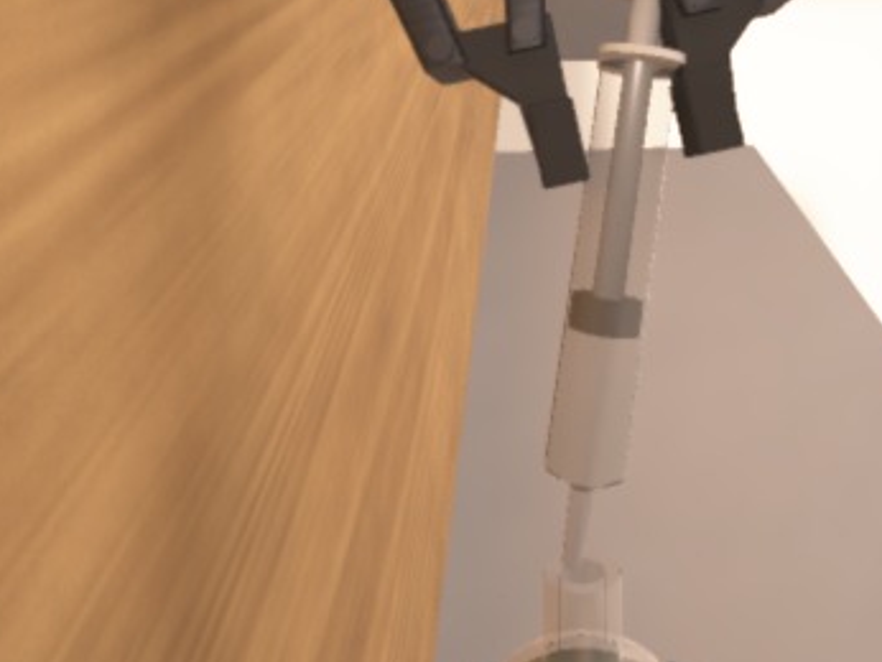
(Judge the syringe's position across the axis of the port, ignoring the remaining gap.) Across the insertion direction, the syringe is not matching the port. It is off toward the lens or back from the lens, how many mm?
Toward the lens, 3.2 mm.

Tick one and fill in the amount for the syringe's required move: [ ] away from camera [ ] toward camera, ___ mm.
Away from camera, 3.2 mm

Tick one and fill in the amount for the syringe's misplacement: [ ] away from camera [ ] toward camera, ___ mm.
Toward camera, 3.2 mm

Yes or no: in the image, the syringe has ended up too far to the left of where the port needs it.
Yes

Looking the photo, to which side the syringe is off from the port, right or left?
Left

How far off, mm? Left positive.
2.0 mm

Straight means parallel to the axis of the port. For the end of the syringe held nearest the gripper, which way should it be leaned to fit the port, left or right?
left

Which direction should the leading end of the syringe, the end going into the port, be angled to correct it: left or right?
right
